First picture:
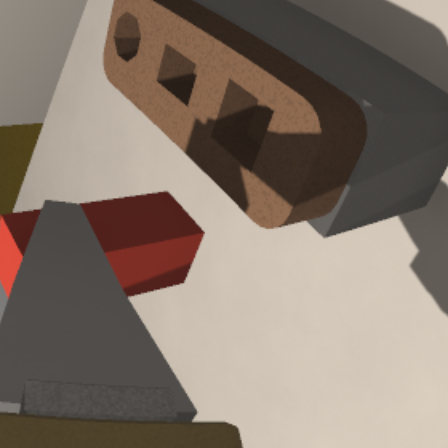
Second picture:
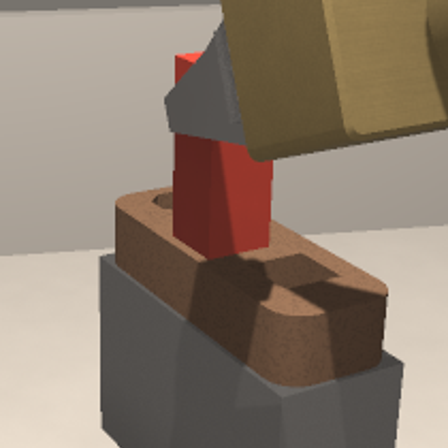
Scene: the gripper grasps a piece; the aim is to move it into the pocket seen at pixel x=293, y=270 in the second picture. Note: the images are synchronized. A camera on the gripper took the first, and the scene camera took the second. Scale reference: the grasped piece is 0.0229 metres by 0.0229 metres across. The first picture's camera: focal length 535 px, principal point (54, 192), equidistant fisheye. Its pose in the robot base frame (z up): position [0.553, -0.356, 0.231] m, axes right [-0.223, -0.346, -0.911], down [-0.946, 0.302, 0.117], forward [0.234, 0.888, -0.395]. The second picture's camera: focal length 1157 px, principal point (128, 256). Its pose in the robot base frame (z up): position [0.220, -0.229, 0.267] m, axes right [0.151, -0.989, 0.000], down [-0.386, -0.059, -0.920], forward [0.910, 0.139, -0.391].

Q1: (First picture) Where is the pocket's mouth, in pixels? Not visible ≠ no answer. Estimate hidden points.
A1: (240, 124)
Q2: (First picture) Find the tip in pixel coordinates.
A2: (176, 237)
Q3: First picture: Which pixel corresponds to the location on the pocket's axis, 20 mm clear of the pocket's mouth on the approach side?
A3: (196, 127)
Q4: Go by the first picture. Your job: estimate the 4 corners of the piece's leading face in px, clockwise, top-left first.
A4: (167, 190), (204, 232), (184, 283), (151, 240)
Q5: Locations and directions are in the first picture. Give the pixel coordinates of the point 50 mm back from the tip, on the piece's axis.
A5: (42, 262)
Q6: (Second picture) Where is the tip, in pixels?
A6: (220, 241)
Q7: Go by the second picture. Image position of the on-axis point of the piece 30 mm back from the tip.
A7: (223, 153)
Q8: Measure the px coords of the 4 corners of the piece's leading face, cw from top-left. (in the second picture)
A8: (172, 235), (230, 223), (269, 246), (208, 259)
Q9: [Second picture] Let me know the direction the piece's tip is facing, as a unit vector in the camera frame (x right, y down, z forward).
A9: [0.00, 0.92, 0.39]
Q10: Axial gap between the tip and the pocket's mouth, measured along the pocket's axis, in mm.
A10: 21.9 mm
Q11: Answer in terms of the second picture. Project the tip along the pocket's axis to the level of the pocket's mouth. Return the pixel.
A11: (218, 301)
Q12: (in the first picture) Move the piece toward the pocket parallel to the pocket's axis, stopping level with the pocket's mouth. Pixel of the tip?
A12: (223, 227)
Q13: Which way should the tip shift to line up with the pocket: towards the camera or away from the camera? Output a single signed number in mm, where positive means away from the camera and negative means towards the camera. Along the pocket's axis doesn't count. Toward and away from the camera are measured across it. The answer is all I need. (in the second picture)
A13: 29.5
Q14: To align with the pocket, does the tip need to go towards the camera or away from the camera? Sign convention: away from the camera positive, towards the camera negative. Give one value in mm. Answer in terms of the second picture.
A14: 29.5
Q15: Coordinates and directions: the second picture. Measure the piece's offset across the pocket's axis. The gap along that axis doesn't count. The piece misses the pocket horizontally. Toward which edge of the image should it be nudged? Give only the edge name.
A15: right
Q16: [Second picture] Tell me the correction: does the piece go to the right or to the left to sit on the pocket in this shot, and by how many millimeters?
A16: To the right, 25.4 millimeters
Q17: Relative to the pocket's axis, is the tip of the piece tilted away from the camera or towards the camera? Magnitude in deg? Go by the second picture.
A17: 0°
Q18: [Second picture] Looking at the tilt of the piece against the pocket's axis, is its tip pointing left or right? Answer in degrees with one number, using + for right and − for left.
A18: 0
